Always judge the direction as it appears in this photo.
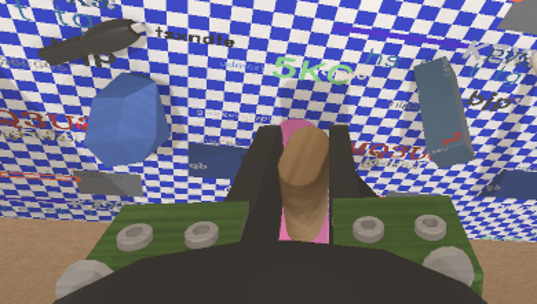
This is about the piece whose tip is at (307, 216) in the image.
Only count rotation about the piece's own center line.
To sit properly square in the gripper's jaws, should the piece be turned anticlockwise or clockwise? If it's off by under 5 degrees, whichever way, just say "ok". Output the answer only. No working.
Anticlockwise
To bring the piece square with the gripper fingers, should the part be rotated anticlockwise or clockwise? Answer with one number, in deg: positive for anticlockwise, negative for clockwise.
20
